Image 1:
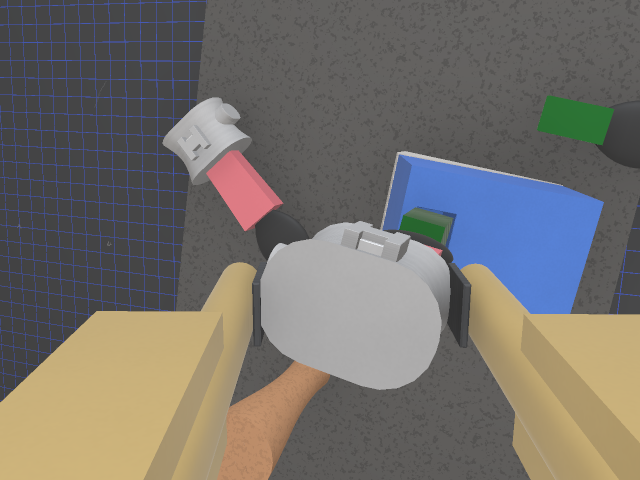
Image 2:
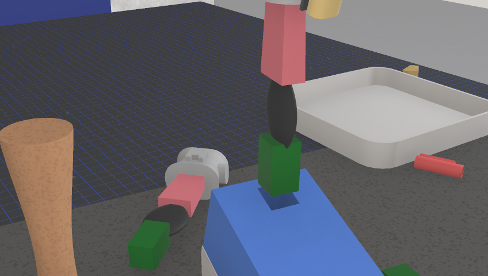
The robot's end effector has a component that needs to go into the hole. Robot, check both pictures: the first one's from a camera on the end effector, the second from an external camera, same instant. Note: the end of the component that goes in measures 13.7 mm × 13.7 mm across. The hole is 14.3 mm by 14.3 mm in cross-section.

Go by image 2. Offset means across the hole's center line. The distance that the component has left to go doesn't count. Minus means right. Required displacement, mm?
-1 mm
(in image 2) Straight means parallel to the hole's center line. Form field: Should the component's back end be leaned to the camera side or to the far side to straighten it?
The back end should be leaned 15° to the camera side.
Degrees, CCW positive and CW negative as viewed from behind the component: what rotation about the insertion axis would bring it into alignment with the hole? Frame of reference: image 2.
3°
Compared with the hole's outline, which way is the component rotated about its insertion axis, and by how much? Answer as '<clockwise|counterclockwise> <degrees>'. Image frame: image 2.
clockwise 3
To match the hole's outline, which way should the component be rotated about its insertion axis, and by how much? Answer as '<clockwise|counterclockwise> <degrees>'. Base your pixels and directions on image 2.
counterclockwise 3
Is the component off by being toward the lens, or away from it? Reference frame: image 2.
Away from the lens, 1 mm.
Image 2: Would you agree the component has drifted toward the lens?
No
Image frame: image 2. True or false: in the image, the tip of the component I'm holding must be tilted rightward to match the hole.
False
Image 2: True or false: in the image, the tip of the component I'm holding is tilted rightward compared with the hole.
True
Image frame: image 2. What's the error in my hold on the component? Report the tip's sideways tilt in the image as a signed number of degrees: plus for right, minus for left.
11°
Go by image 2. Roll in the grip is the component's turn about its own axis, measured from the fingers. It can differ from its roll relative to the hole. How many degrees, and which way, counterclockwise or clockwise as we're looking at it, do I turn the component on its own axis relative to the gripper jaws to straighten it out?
14 degrees counterclockwise
